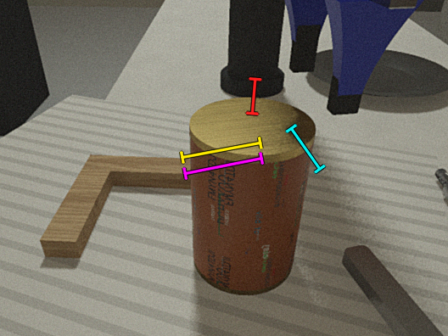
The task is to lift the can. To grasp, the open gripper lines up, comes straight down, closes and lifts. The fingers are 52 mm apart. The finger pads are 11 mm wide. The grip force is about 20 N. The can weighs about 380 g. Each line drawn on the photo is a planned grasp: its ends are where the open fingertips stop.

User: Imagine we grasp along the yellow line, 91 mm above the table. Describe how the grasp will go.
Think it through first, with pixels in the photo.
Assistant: Open fingertips: (182, 157) and (260, 142)
Way in: a finger hits the can at (269, 108).
Answer: A finger hits the can on the way in.
